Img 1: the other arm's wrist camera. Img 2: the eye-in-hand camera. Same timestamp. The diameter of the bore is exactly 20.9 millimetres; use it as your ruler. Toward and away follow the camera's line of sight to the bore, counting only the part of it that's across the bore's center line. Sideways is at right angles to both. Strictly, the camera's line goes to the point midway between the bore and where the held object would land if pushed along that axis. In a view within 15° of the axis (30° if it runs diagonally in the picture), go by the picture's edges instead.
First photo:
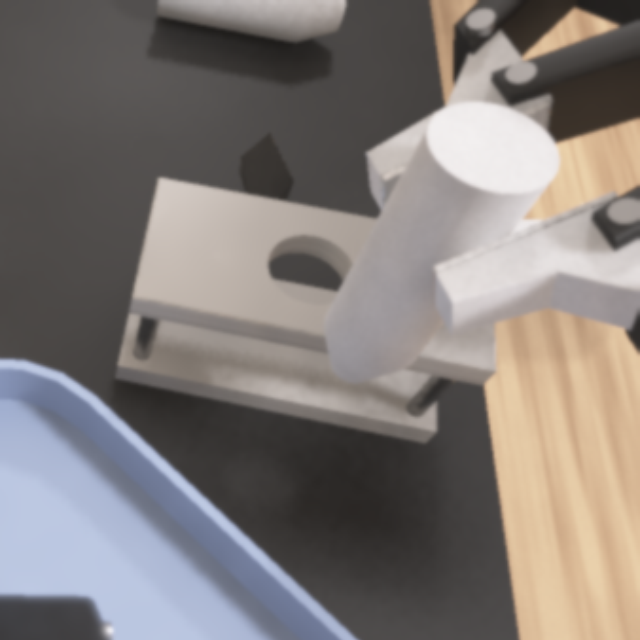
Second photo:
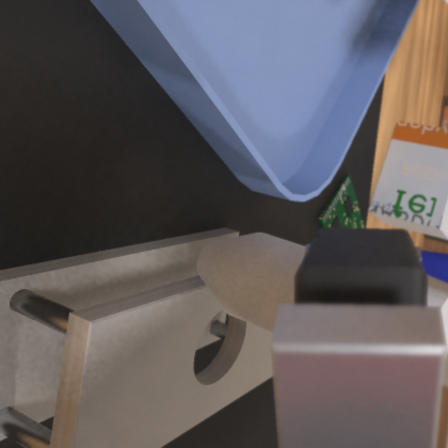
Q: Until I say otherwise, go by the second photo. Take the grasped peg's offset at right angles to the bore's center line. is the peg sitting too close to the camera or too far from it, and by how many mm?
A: too close to the camera, 21 mm
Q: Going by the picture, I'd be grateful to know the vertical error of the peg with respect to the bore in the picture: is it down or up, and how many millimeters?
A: Up, 18 mm
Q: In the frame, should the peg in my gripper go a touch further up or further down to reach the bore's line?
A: down
